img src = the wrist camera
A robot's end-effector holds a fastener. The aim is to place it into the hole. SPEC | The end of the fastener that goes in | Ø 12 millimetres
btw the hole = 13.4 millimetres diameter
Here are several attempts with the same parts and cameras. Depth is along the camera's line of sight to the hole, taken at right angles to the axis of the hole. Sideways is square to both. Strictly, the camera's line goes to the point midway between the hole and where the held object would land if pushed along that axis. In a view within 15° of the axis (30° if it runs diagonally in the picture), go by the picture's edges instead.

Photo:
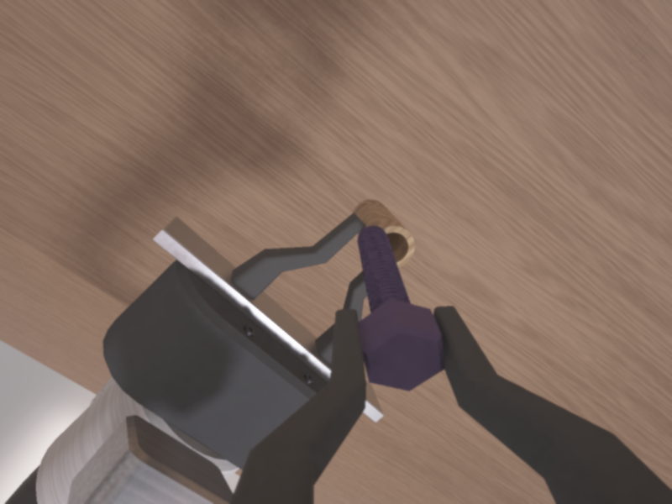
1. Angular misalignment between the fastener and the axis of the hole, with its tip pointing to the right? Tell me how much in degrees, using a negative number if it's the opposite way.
5

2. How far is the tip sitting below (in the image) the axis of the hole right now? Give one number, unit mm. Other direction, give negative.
-5

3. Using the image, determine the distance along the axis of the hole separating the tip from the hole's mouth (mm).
3 mm

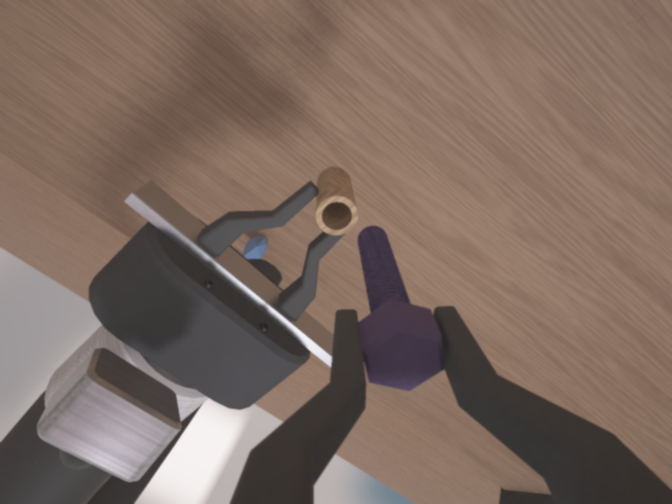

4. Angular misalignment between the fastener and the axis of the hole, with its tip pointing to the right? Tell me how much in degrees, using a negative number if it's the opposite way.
0

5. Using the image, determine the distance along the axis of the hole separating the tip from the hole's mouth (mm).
24 mm

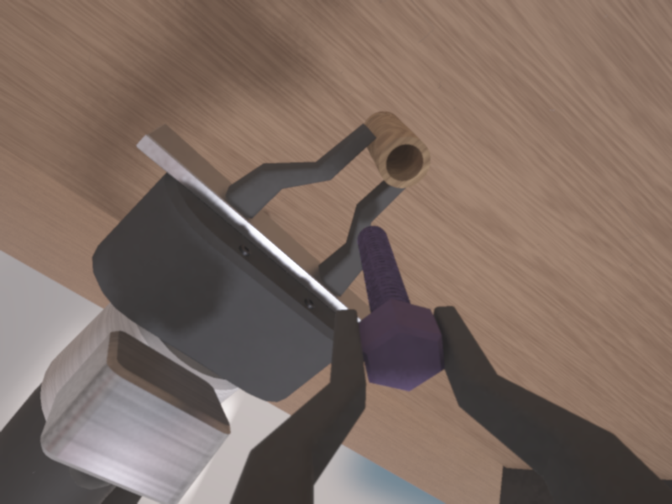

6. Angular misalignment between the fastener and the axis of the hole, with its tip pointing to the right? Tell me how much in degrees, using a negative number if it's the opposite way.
1

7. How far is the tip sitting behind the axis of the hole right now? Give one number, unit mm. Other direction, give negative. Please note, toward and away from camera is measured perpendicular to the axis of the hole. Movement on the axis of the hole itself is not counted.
21

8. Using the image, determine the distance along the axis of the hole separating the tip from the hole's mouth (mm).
2 mm

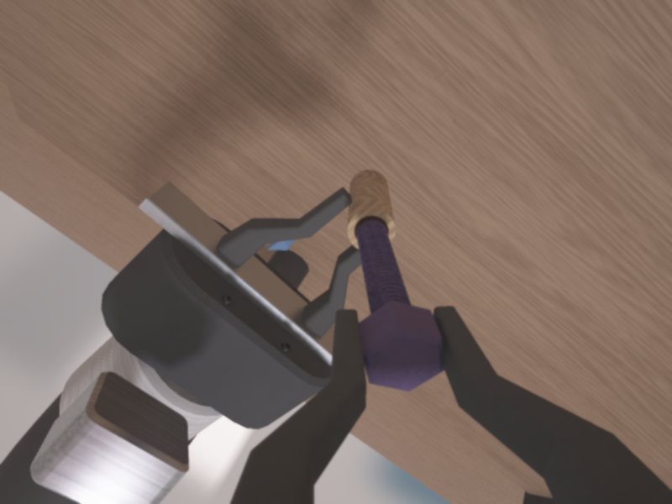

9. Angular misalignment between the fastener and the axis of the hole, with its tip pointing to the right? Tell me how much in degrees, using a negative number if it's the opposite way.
-5

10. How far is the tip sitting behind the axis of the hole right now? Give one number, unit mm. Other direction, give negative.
0

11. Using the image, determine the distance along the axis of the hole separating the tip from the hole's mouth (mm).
2 mm

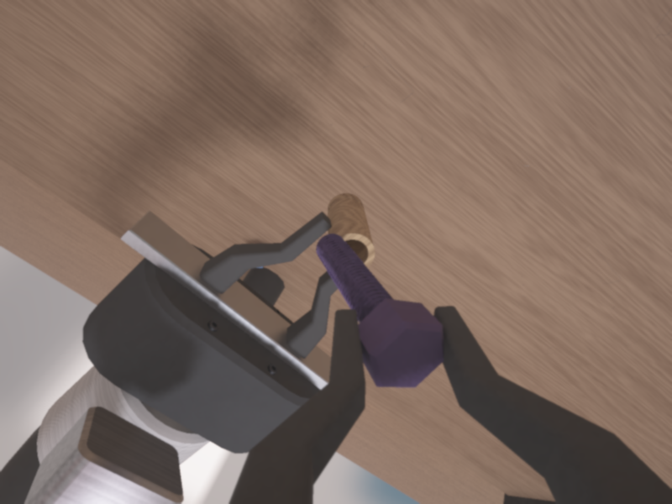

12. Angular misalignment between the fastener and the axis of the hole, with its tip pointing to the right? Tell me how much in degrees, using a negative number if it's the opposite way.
-16

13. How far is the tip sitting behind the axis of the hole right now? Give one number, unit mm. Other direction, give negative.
-7

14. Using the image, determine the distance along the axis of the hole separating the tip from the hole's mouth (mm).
6 mm

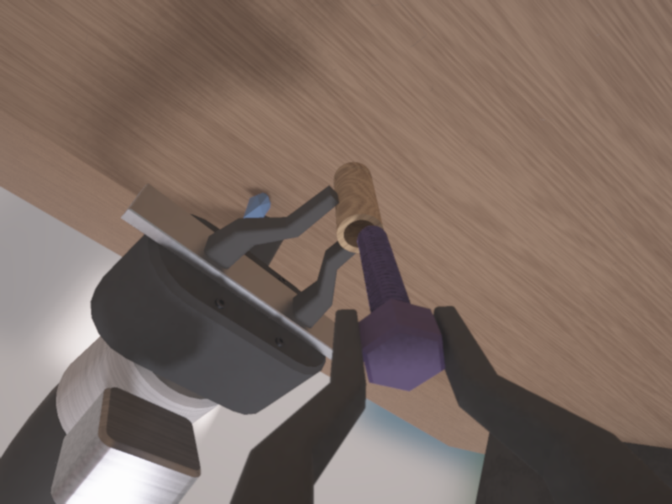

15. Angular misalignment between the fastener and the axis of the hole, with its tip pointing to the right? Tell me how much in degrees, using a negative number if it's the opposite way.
-2

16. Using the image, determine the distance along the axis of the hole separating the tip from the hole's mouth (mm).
4 mm

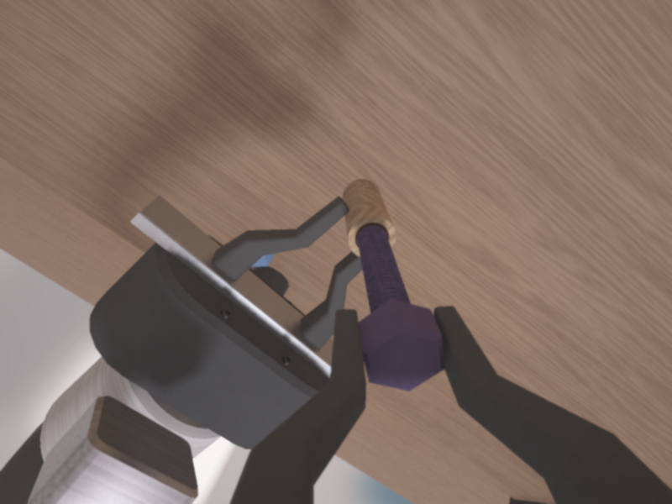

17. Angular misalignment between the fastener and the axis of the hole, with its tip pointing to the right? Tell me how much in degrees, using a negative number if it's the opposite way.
0

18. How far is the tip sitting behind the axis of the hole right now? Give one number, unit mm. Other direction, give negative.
0

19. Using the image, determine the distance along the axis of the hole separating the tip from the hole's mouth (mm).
0 mm

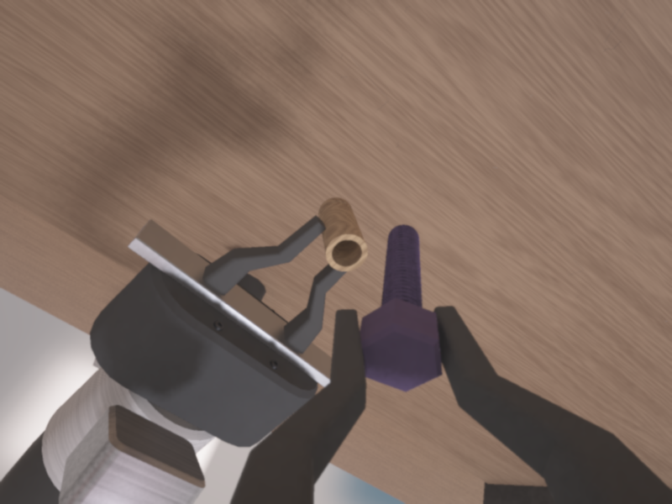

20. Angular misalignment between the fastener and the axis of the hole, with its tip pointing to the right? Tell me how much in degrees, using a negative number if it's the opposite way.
15

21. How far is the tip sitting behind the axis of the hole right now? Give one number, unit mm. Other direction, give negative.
-7

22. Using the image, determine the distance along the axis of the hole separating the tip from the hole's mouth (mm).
19 mm
